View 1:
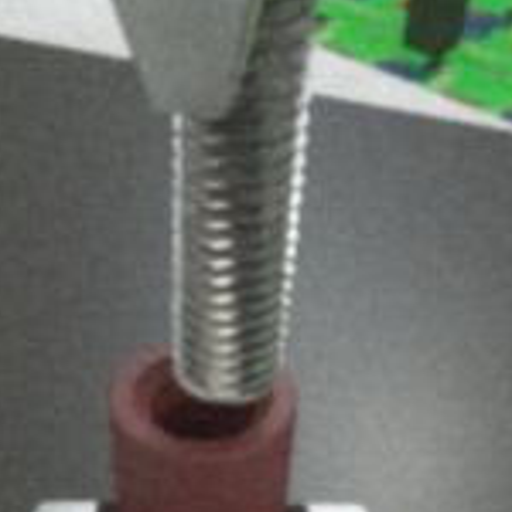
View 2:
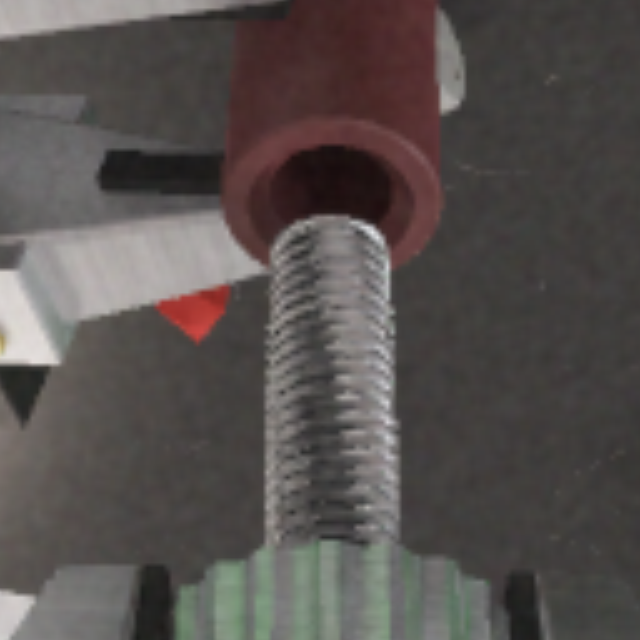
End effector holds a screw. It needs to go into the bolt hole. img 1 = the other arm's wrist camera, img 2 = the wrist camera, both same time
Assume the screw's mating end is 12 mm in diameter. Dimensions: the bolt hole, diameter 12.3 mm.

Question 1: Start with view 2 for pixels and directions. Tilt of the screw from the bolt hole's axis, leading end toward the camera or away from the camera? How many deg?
1 deg toward
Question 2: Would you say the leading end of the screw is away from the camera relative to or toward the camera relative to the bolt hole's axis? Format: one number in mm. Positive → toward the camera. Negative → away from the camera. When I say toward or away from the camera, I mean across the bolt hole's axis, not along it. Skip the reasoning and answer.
-3
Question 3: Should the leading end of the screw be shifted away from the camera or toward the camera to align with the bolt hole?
Toward
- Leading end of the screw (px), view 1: (226, 372)
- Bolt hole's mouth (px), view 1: (202, 393)
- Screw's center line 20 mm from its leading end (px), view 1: (236, 201)
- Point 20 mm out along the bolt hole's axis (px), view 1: (204, 233)
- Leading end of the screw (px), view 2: (329, 254)
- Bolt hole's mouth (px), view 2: (330, 209)
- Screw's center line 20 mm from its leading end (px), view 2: (331, 418)
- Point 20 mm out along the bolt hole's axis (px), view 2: (326, 368)
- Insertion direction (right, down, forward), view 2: [0.04, -0.87, 0.49]
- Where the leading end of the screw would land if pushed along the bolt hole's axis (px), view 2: (329, 229)
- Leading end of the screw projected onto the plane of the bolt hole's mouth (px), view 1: (225, 396)
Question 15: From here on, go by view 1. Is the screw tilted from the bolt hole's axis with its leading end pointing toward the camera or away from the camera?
Toward
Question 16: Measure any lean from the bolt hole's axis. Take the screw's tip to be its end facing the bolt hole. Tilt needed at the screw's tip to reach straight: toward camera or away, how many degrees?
Away, 2°
